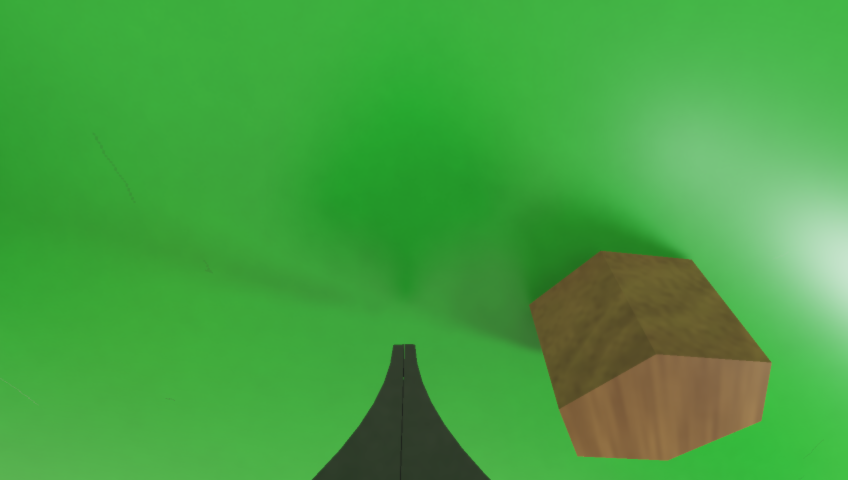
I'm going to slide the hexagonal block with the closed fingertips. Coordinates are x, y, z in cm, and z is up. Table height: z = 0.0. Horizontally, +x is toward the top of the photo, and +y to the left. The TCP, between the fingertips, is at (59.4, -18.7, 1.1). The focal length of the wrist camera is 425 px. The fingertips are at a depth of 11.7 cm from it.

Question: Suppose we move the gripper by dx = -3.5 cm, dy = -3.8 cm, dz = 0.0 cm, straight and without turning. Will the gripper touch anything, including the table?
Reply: No
